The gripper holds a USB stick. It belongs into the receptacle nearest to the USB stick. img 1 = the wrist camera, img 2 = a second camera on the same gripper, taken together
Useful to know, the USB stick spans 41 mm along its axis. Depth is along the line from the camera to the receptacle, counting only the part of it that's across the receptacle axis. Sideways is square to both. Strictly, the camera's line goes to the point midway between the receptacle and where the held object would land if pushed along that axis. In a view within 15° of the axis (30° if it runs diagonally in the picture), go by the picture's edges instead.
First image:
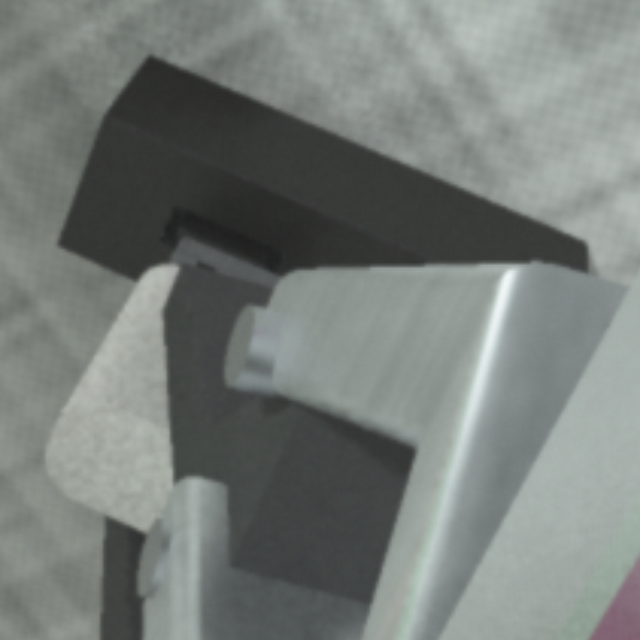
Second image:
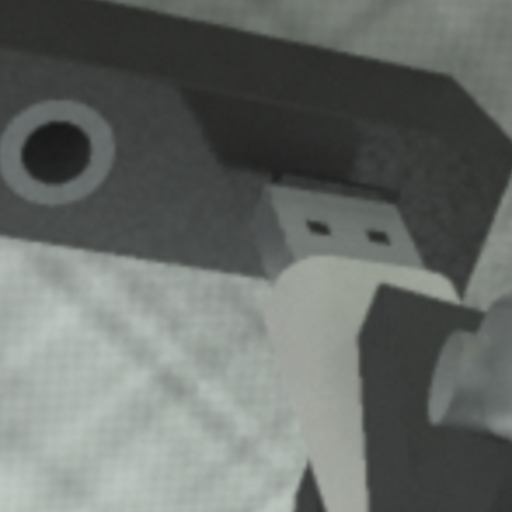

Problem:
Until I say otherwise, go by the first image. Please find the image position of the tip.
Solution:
[232, 278]

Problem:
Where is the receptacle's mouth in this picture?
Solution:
[221, 247]

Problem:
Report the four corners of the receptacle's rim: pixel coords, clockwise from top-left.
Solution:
[173, 204], [285, 253], [268, 290], [158, 241]

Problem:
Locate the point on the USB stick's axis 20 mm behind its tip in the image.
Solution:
[197, 360]

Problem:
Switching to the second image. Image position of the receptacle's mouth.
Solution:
[330, 202]

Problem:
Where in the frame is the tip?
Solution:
[322, 214]

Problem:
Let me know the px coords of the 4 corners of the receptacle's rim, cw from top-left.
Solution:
[274, 166], [402, 190], [385, 237], [258, 215]

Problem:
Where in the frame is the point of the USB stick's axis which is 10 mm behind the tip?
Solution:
[352, 286]

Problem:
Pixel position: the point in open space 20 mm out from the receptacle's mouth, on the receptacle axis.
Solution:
[407, 319]

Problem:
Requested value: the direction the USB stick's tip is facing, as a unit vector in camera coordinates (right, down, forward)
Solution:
[-0.20, -0.53, 0.82]

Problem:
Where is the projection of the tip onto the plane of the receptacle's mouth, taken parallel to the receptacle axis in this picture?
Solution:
[309, 194]

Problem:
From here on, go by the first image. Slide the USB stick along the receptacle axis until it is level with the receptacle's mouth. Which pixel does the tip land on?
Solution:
[239, 259]

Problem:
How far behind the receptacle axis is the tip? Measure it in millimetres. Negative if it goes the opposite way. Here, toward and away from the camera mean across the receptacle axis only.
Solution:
0

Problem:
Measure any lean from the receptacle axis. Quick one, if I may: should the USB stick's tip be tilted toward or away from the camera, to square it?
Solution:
Toward

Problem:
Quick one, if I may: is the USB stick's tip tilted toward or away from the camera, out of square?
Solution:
Away

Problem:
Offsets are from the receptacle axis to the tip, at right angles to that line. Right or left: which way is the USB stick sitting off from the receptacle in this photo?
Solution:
right

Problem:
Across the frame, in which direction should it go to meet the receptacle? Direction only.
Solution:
left
